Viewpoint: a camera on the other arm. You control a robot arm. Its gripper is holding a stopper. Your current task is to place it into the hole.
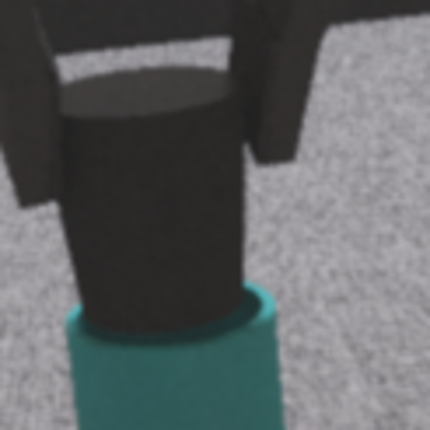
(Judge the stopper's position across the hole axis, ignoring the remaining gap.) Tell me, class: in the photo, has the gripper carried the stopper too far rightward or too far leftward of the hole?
It has carried it too far leftward.
